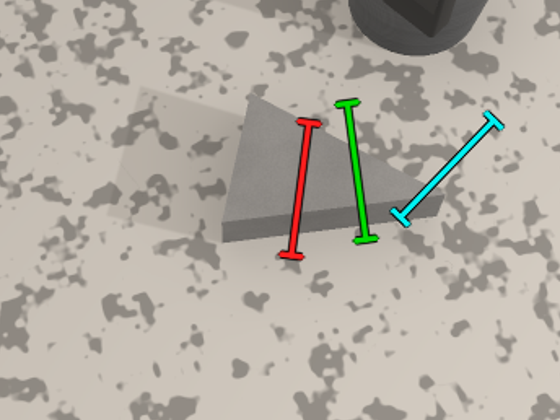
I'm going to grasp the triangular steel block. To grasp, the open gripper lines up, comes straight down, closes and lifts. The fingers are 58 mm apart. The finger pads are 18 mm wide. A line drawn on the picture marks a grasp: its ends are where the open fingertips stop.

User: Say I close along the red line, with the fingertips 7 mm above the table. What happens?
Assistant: It's held firmly, and lifts cleanly.
